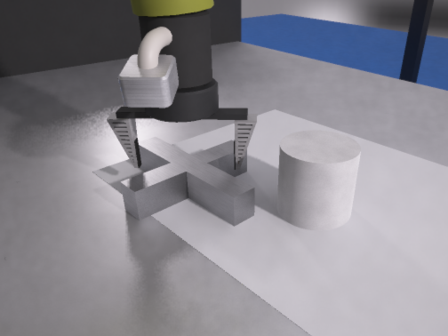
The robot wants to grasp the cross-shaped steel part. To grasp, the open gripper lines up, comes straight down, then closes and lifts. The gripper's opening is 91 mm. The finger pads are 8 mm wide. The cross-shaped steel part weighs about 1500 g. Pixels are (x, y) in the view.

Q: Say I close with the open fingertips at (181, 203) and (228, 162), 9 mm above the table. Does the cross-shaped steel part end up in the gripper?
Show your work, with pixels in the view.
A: Way in: a finger hits the cross-shaped steel part at (225, 144).
Answer: No
